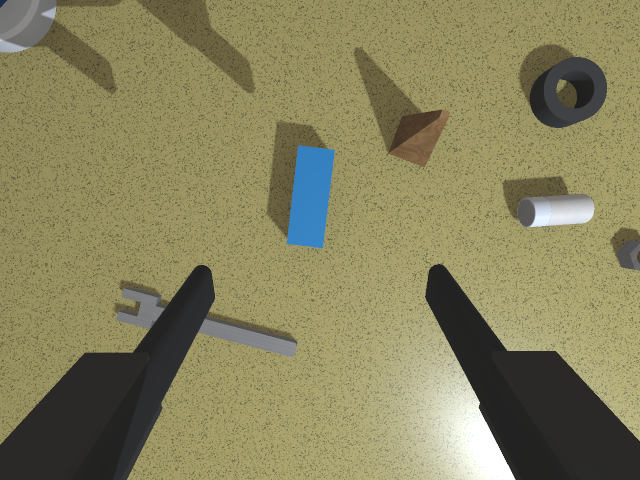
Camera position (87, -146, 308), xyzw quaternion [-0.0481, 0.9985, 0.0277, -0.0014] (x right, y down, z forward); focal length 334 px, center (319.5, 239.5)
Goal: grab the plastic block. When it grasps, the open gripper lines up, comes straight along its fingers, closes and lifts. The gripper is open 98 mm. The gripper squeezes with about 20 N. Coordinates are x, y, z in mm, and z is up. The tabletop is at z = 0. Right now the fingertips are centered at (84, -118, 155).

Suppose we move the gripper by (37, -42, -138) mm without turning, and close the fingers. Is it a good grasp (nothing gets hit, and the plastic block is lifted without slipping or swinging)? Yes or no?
Yes

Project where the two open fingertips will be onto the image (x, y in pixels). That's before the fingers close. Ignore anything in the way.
(225, 202) and (338, 202)

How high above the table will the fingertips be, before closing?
17 mm
